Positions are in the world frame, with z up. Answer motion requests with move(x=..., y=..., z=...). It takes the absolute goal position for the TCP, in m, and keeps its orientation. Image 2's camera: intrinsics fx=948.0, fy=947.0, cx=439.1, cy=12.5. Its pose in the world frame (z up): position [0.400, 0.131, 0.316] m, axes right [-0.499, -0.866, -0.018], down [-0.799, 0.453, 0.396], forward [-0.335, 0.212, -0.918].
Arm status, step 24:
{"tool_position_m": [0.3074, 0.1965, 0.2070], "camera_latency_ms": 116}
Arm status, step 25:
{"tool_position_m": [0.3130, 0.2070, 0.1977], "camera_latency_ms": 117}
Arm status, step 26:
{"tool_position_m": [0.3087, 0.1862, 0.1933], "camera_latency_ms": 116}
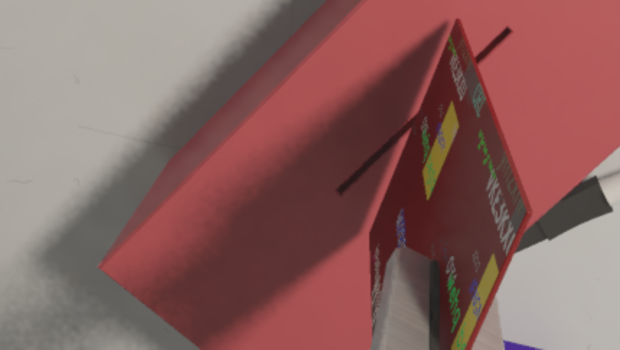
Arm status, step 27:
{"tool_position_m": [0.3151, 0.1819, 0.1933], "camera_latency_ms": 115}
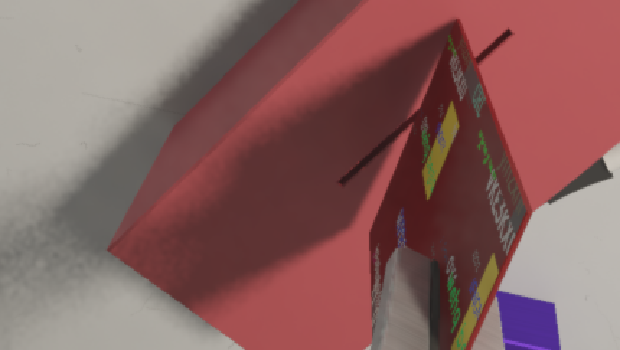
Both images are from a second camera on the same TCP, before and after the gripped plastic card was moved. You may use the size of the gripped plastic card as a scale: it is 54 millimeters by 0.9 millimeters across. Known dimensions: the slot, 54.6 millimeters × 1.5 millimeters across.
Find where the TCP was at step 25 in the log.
[0.3130, 0.2070, 0.1977]

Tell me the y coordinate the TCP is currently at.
0.1819
